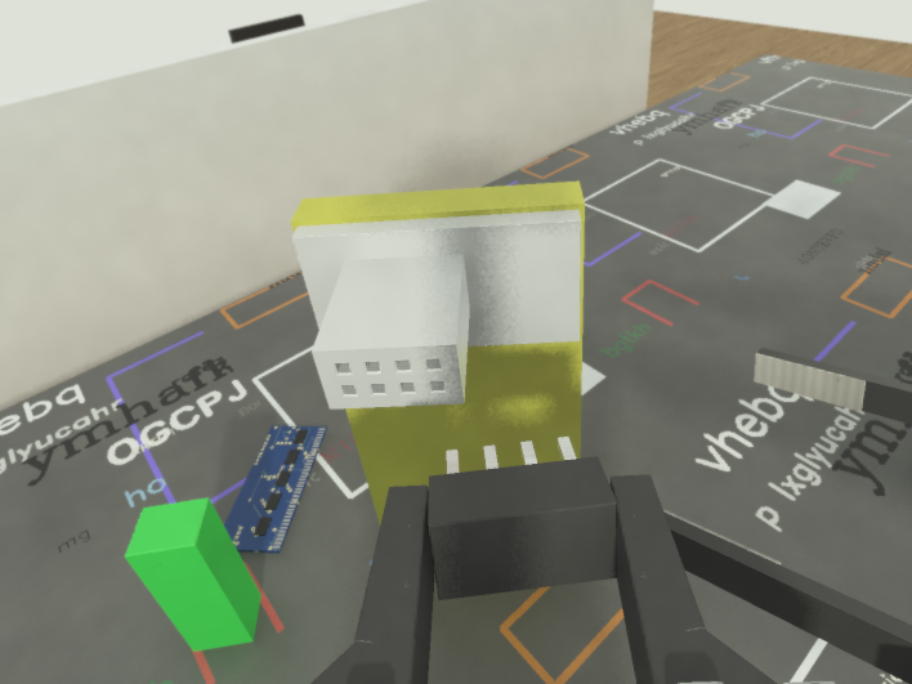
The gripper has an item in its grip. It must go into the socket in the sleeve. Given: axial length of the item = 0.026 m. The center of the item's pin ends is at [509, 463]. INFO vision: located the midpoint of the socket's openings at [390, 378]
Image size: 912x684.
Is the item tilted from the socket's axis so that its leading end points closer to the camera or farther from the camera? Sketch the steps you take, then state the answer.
Leading end at [509, 463]
20 mm back along its center line: [521, 530]
If it were straight, that would be at [511, 550]
The difference has a component of 17.5 px closer to the camera
At about 3.1 px/mm, that's 17.5 / 3.1 = 5.6 mm
Its back end leans asin(5.6 / 20) = 16° that way, so its leading end points farther from the camera
Answer: farther
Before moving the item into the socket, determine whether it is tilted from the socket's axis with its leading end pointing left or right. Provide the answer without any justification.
left
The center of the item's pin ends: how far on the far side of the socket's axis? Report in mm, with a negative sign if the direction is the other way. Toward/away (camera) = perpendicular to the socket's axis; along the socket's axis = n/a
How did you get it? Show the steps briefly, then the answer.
Leading end at [509, 463], socket at [390, 378]
Gap along the axis ≈ 31.0 mm
Pushed straight in, it lands at [507, 364]
Its miss has a component of 23.6 px closer to the camera
Scale that way ≈ 2.78 px/mm
Offset = 23.6 / 2.78 = 8.5 mm
Answer: -8.5
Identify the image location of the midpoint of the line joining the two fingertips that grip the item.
[520, 507]
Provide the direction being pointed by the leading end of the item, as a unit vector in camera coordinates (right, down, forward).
[-0.08, -0.32, 0.94]
